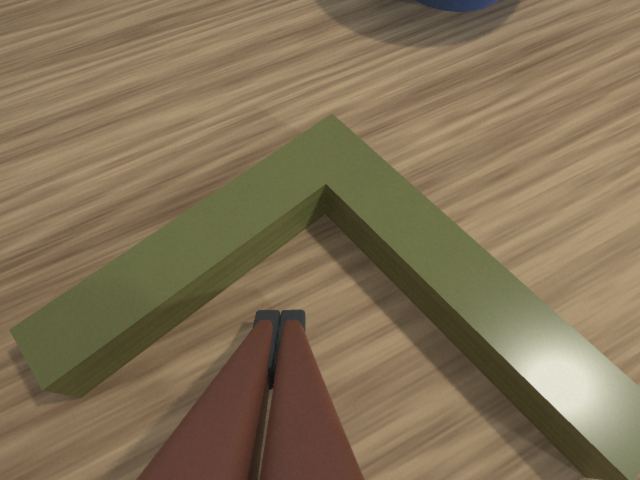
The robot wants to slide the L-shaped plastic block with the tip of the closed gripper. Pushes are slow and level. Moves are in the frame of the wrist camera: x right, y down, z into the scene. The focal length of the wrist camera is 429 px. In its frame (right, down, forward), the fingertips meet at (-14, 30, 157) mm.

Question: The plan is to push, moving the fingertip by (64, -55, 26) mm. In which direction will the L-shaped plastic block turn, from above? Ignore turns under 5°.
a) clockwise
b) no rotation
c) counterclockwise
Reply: b
